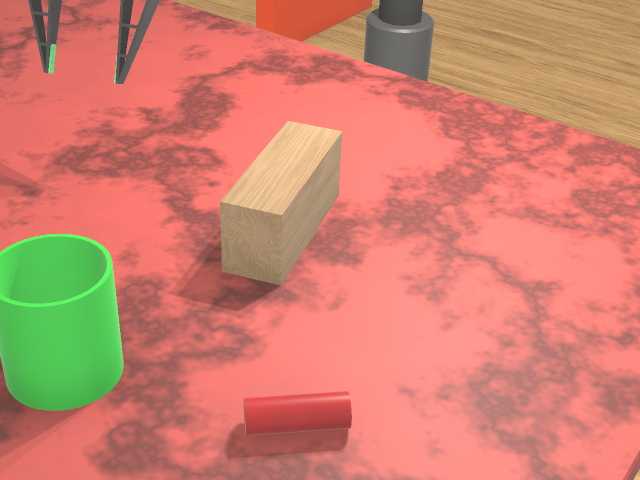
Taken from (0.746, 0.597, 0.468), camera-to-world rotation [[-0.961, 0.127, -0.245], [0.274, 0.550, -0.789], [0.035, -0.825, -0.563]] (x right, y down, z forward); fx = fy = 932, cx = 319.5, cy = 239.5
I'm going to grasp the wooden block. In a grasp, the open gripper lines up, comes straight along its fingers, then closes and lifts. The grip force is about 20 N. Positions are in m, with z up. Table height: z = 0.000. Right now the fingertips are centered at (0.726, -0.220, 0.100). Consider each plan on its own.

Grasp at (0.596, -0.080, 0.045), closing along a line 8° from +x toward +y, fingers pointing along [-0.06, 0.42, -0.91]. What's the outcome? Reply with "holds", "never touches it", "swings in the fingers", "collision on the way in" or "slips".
collision on the way in

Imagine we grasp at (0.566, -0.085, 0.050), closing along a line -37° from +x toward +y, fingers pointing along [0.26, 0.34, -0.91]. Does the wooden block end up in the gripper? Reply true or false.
true

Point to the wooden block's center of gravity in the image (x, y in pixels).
(284, 198)

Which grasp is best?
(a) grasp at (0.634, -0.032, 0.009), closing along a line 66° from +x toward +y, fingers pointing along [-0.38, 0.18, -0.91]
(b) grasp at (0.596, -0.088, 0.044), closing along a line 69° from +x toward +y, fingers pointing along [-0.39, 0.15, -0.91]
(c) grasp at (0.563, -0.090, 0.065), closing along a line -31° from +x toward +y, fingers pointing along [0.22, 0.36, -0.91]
(c)

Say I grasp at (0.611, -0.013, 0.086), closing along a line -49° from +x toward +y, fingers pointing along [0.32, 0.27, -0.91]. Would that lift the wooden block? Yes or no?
No

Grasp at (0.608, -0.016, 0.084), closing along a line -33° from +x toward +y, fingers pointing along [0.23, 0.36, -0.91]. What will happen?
The fingers miss it, and close on air.

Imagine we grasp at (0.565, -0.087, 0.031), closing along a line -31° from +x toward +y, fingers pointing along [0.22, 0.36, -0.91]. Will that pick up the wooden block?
Yes.

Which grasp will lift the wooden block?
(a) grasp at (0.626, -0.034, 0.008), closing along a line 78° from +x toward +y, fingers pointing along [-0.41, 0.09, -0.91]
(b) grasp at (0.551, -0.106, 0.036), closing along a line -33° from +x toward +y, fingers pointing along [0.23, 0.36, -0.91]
(b)

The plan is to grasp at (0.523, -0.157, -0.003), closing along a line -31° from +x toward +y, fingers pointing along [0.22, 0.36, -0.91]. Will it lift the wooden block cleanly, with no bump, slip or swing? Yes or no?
No

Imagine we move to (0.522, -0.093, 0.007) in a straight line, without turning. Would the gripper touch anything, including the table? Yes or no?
Yes

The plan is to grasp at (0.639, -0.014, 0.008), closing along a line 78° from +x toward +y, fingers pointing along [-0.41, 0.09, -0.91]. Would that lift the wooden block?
No.

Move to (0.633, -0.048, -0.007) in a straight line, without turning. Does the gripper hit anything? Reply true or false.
true

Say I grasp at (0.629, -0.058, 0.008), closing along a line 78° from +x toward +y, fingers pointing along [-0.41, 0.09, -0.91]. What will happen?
A finger catches its edge, and pushes it aside.
